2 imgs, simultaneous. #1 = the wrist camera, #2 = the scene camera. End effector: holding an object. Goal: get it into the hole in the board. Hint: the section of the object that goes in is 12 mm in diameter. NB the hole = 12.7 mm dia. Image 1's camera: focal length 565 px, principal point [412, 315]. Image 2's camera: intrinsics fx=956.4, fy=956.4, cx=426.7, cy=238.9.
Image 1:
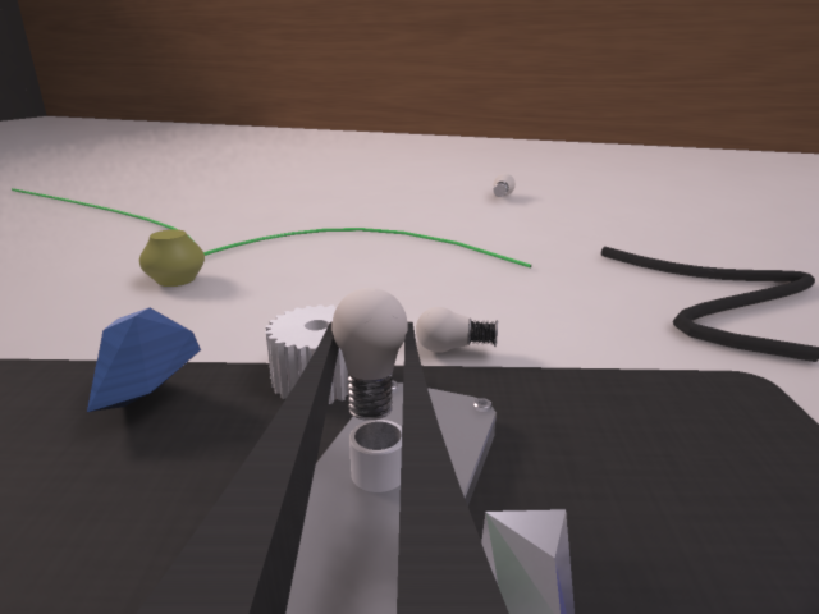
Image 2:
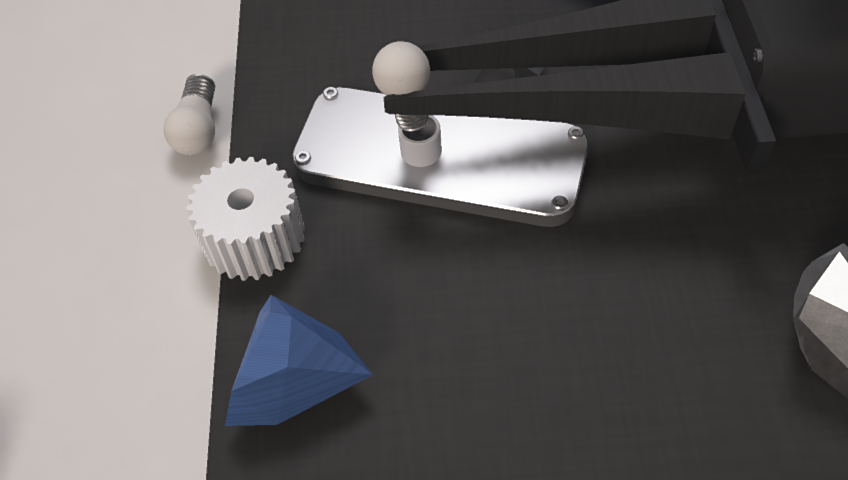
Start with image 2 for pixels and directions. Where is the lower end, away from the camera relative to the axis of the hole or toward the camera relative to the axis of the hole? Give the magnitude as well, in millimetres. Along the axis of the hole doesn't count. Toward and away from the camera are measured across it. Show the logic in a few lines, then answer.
Image 2: lower end at [412, 119], hole at [419, 127]
Image 1: lower end at [370, 410], hole at [377, 435]
Let g be the gap along the axis, d the offset away from image 2's camera, and s the offset to the right in image 2
s ≈ -2.0 mm
In image 2 it looks 3.0 mm out along the axis: 0.66 g + 0.75 d = 3.0
In image 1 it looks -1.8 mm across the axis (right is positive): 1.0 d - 0.08 s = -1.8
Solving: g = 6.8 mm, d = -2.0 mm
Final answer: Toward, 2.0 mm
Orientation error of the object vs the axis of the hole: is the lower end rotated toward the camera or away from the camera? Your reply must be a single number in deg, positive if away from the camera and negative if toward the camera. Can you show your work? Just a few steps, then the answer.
Lower end at [412, 119]
30 mm back along its center line: [398, 59]
If it were straight, that would be at [406, 59]
The difference has a component of 0.8 px away from the camera
At about 2.15 px/mm, that's 0.8 / 2.15 = 0.4 mm
Its tail end leans asin(0.4 / 30) = 1° that way, so its lower end points toward the camera
Final answer: -1
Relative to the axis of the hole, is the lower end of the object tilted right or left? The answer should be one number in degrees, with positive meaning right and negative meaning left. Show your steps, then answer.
Lower end at [412, 119]
30 mm back along its center line: [398, 59]
If it were straight, that would be at [406, 59]
The difference has a component of 8.5 px left
At about 3.02 px/mm, that's 8.5 / 3.02 = 2.8 mm
Its tail end leans asin(2.8 / 30) = 5° that way, so its lower end points right
Final answer: 5
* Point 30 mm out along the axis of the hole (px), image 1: [375, 337]
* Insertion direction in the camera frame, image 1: [0.00, 0.91, 0.42]
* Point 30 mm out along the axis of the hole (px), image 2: [413, 68]
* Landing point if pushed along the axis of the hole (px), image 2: [414, 132]
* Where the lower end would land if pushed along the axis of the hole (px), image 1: [371, 430]
